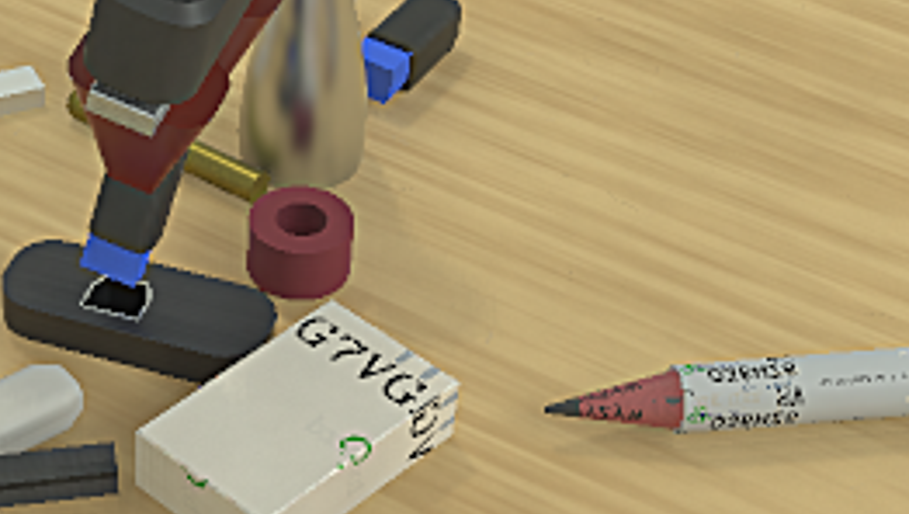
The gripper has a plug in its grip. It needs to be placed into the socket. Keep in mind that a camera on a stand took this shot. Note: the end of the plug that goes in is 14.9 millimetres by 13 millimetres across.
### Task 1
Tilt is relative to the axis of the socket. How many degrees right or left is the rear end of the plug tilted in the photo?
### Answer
16° right.

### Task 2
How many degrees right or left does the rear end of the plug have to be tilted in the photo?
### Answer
16° left.

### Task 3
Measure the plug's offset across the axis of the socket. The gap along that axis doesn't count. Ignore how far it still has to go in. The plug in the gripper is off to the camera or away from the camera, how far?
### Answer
To the camera, 3.5 mm.

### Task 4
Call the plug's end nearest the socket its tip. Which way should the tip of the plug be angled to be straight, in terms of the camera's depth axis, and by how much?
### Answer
Away from the camera, 13°

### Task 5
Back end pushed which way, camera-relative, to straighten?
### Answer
Toward the camera.

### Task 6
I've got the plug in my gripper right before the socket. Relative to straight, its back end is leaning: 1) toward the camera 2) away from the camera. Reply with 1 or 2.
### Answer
2
